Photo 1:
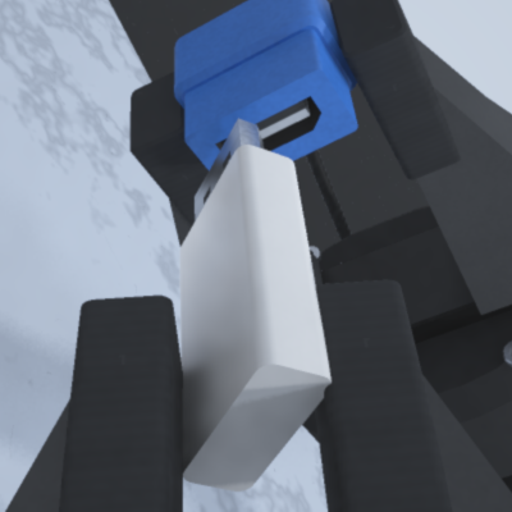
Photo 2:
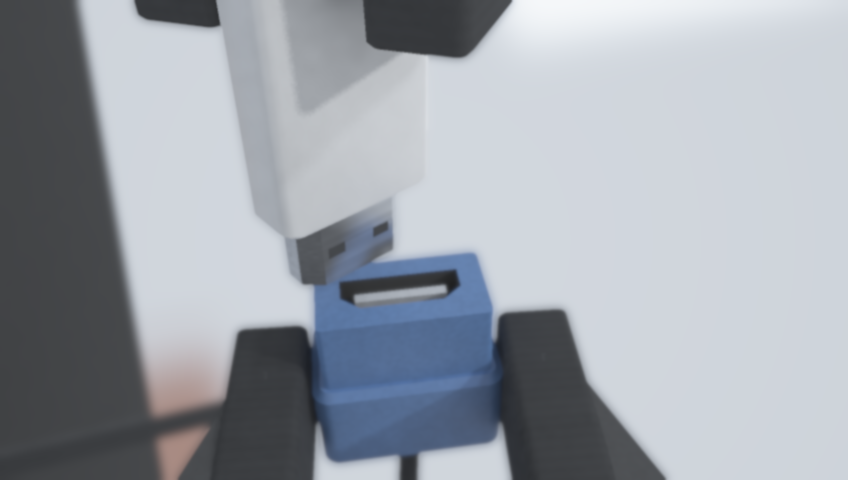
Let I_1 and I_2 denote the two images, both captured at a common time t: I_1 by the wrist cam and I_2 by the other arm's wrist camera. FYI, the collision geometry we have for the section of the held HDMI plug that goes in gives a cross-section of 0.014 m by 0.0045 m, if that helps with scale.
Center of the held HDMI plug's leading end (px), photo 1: (231, 163)
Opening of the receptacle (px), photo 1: (271, 133)
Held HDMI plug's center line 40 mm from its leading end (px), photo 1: (252, 411)
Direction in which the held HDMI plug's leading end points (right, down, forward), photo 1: [-0.09, -0.64, 0.76]
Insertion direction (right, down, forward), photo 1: [-0.07, -0.67, 0.74]
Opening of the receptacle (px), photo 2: (400, 288)
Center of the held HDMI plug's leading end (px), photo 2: (349, 260)
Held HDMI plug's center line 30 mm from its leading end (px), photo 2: (329, 5)
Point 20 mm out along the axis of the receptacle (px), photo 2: (390, 144)
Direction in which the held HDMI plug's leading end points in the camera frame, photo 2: [0.00, 0.81, 0.59]
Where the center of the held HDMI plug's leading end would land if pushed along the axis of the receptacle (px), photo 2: (353, 286)
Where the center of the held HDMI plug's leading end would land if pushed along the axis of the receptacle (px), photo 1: (229, 144)
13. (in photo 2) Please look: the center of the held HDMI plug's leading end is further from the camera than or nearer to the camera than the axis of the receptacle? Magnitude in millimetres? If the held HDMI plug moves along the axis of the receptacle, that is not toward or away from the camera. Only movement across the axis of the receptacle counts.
Further, 1.4 mm
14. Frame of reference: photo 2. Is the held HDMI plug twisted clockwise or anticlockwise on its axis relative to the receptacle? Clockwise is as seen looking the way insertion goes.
Anticlockwise
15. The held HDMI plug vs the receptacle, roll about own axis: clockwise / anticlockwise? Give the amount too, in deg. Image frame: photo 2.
Anticlockwise, 34 deg
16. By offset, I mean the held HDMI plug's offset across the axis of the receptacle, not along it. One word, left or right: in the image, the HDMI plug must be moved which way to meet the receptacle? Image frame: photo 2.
right
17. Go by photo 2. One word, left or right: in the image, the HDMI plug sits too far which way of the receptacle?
left
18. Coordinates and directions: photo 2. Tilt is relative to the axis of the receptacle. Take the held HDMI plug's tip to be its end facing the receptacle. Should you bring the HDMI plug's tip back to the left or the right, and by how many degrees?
The right, 2°
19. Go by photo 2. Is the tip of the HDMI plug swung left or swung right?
It's swung left.
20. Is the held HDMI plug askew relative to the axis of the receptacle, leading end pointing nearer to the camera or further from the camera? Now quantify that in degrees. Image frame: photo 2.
Nearer, 1 deg
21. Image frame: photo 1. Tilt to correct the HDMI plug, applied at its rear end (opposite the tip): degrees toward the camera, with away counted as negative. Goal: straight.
-2°
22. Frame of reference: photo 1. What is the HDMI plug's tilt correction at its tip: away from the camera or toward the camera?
The tip needs 2° toward the camera.
